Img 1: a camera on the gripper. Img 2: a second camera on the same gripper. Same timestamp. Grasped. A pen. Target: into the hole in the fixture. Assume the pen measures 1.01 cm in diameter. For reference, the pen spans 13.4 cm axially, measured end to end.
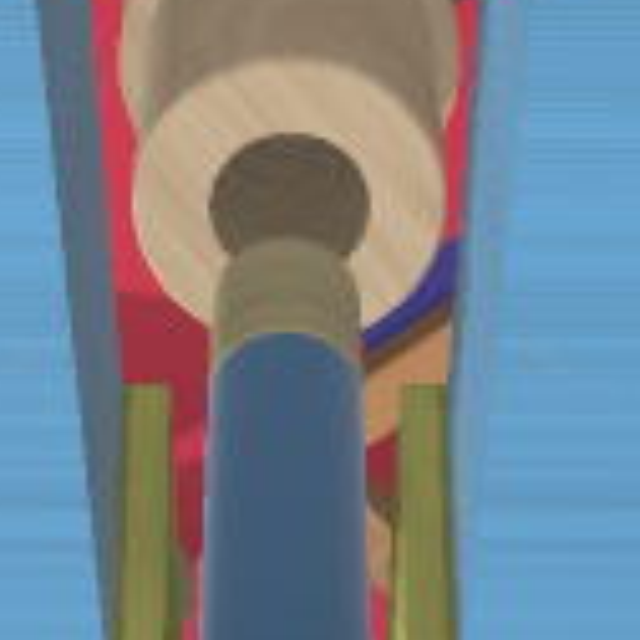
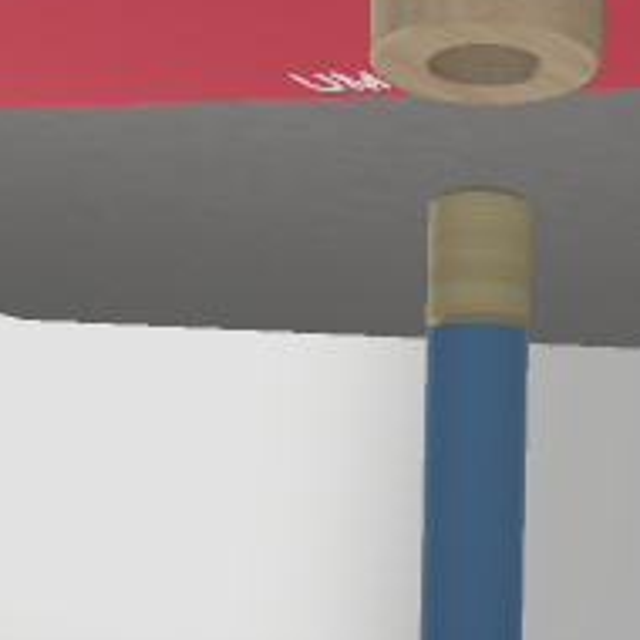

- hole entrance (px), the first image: (289, 208)
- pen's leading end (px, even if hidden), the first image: (286, 297)
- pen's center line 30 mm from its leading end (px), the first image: (285, 547)
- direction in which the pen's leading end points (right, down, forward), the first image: [0.00, -0.66, 0.75]
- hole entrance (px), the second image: (485, 65)
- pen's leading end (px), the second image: (480, 197)
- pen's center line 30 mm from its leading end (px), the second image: (474, 501)
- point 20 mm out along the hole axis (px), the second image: (481, 268)
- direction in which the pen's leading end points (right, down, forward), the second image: [0.02, -1.00, 0.01]
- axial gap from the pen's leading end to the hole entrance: 13.0 mm
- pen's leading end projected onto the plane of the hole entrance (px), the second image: (483, 65)
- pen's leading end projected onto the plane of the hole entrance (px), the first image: (286, 206)
